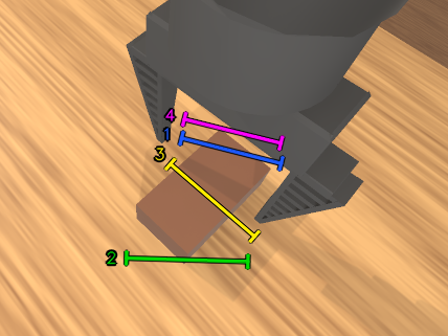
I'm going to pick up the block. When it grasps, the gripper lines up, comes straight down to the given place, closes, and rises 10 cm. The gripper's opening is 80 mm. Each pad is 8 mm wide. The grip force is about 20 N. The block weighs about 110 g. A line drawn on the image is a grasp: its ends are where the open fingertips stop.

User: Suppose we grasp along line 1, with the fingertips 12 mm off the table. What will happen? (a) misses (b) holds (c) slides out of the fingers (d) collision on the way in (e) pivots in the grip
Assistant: c
